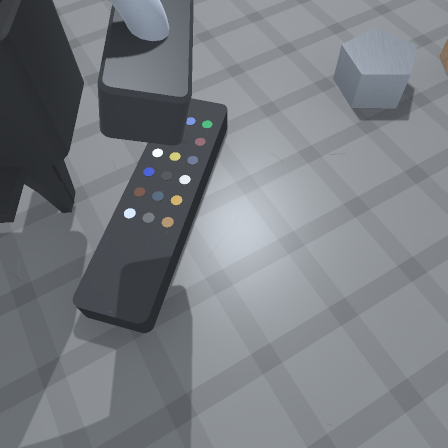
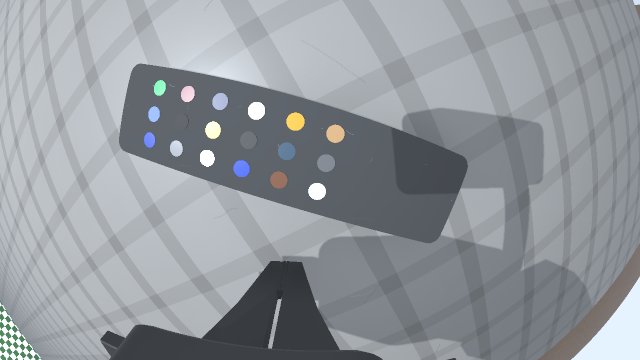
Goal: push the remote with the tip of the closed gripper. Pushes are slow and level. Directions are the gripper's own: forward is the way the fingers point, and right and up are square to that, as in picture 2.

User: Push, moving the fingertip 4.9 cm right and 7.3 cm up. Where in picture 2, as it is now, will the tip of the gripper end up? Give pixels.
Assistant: (395, 115)

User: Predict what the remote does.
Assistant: It slides, and turns counterclockwise by about 35° (seen from above).
